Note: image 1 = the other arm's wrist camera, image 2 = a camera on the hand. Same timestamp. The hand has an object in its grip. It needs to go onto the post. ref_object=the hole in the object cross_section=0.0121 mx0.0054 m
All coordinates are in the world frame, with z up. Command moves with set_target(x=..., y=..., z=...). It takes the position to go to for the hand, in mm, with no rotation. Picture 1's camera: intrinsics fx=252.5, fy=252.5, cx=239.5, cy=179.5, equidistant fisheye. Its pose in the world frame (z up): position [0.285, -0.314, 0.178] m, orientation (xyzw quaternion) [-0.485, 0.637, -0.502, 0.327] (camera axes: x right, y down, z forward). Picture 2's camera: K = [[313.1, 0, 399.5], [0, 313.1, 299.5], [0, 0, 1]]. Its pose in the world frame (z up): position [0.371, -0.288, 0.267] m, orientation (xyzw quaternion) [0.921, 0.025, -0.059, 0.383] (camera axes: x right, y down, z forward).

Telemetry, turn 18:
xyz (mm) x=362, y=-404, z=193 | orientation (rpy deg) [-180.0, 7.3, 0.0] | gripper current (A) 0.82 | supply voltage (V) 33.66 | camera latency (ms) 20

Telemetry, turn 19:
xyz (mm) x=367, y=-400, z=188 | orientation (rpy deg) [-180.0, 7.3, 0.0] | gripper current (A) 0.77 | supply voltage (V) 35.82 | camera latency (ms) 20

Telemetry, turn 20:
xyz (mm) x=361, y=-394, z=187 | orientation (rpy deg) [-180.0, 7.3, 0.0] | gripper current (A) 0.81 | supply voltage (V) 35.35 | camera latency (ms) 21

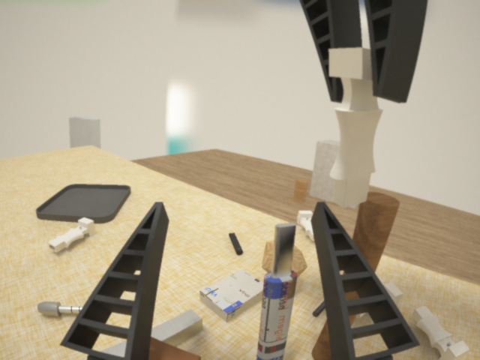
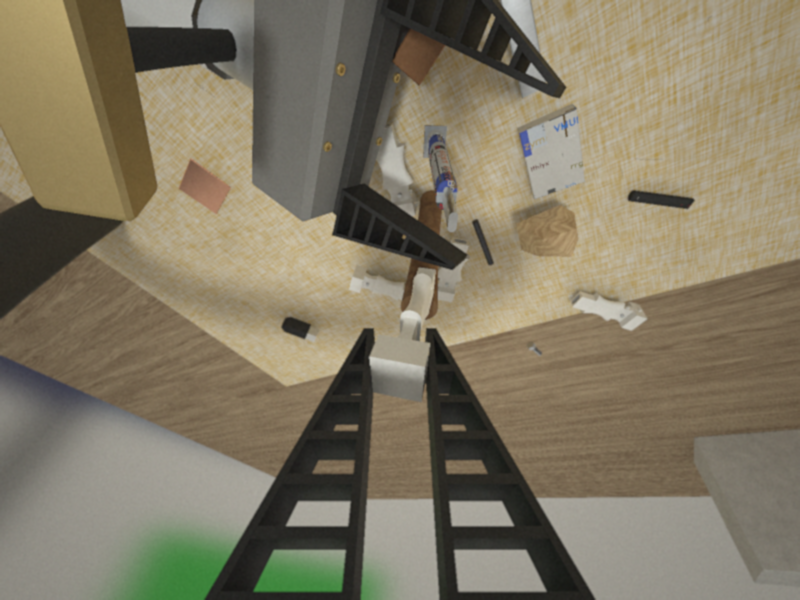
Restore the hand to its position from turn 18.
set_target(x=362, y=-404, z=193)
